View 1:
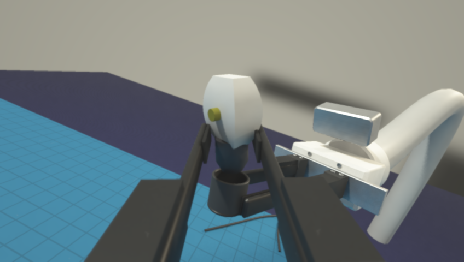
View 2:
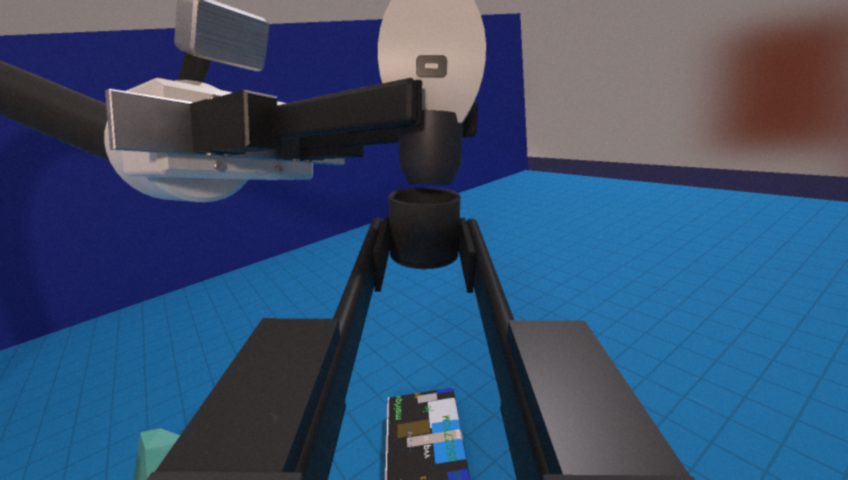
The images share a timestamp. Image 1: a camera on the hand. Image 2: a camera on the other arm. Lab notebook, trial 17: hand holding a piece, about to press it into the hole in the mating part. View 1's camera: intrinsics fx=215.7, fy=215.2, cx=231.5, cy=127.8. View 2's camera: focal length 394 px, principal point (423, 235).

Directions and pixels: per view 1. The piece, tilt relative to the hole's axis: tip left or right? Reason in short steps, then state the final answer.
Tip at (232, 168)
50 mm back along its center line: (231, 97)
If it were straight, that would be at (244, 97)
The difference has a component of 13.1 px left
At about 1.57 px/mm, that's 13.1 / 1.57 = 8.3 mm
Its back end leans asin(8.3 / 50) = 10° that way, so its tip points right
Answer: right
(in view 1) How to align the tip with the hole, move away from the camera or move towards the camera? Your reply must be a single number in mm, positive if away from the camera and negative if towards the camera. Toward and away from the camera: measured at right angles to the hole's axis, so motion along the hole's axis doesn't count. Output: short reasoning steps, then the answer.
View 1: tip at (232, 168), hole at (231, 175)
View 2: tip at (429, 184), hole at (424, 195)
Let g be the gap along the axis, d the offset away from view 1's camera, and s the offset to the right in view 1
s ≈ -0.1 mm
In view 1 it looks 5.0 mm out along the axis: 0.91 g + 0.41 d = 5.0
In view 2 it looks 1.9 mm across the axis (right is positive): 0.73 d - 0.68 s = 1.9
Solving: g = 4.4 mm, d = 2.5 mm
Answer: -2.5
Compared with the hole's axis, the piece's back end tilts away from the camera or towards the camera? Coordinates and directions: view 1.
towards
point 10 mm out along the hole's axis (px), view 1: (233, 162)
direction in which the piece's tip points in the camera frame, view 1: [0.01, 0.94, 0.34]
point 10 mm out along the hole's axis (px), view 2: (424, 167)
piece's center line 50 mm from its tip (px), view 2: (432, 36)
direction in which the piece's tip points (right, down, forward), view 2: [-0.01, 0.99, 0.12]
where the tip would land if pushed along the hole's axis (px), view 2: (429, 196)
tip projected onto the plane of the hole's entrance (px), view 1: (231, 174)
